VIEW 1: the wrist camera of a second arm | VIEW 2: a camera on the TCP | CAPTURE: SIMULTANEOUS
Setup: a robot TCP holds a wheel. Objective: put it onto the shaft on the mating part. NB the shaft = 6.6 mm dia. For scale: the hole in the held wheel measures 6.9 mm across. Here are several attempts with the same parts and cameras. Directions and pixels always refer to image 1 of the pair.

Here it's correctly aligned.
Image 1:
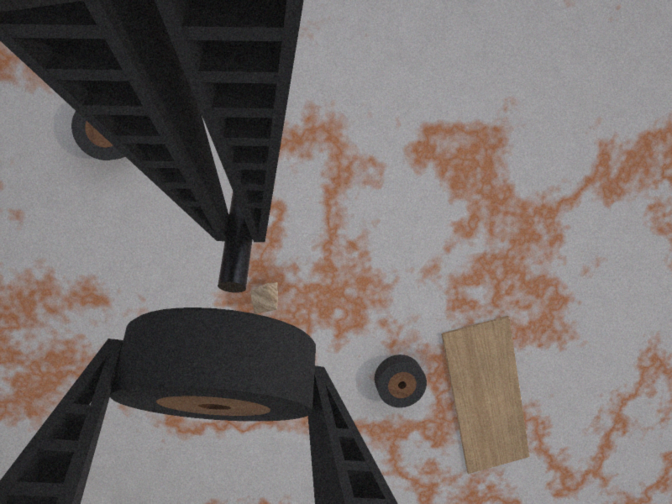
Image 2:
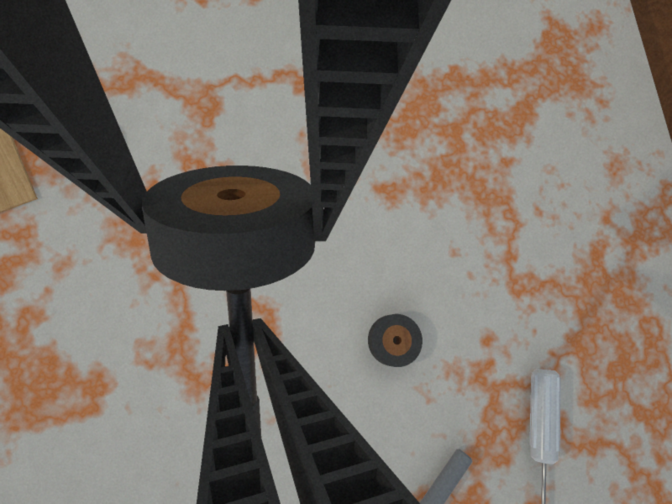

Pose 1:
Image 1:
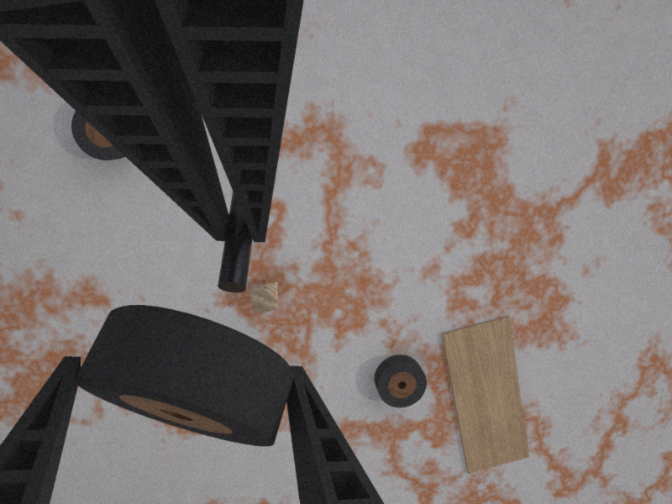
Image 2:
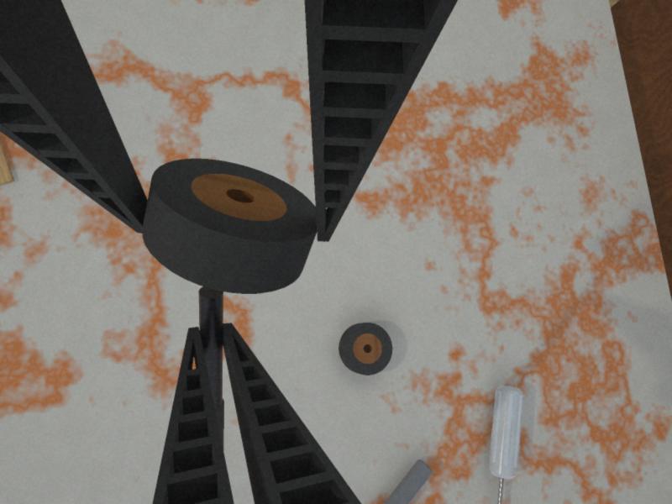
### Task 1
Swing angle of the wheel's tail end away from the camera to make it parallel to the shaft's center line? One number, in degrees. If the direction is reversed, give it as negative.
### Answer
+0.3
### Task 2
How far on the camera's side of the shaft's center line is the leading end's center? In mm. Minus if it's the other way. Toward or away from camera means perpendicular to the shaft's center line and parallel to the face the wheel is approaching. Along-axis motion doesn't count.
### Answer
+1.2
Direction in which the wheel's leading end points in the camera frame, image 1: [0.25, -0.84, 0.49]
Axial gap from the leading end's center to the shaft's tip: 15.1 mm
